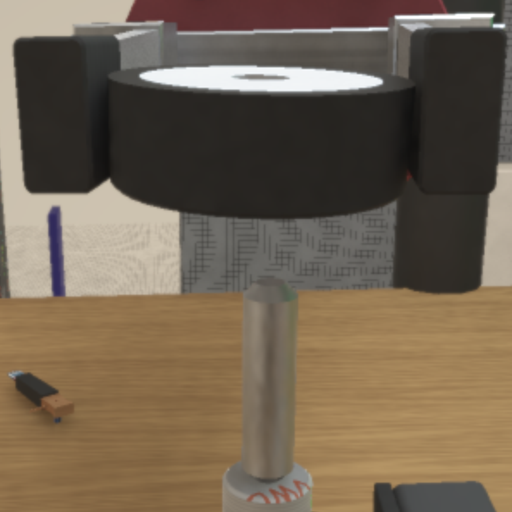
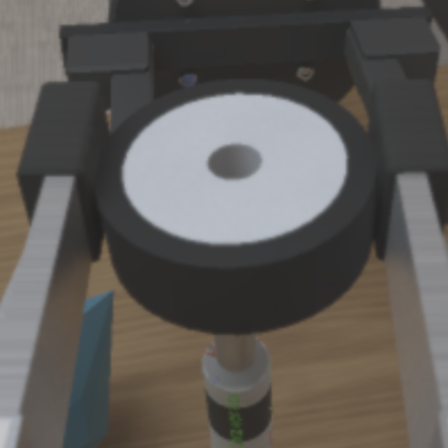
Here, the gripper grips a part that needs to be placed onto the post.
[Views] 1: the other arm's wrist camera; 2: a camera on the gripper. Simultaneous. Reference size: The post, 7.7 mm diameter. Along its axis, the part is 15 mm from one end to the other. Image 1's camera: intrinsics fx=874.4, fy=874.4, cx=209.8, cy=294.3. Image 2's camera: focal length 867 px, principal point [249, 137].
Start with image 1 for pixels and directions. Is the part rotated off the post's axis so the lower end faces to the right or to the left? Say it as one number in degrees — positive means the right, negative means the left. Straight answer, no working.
-1.4
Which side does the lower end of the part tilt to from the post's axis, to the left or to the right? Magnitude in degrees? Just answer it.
left, 1.4 deg
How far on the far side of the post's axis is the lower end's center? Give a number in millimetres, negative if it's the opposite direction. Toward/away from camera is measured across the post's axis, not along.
5.9
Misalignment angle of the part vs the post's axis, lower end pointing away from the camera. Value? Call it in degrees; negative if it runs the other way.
1.6
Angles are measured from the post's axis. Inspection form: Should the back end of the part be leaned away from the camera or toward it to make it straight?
The back end should be leaned 1.6° away from the camera.
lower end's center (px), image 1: [256, 184]
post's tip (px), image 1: [270, 282]
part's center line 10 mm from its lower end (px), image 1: [259, 111]
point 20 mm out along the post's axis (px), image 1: [273, 135]
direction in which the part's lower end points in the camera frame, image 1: [-0.02, 0.94, 0.33]
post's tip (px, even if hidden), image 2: [229, 257]
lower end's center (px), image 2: [240, 231]
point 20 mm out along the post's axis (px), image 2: [223, 172]
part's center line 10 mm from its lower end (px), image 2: [236, 184]
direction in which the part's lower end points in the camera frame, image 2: [0.06, 0.77, 0.64]
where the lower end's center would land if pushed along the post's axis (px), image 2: [243, 283]
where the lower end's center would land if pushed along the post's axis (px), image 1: [255, 270]
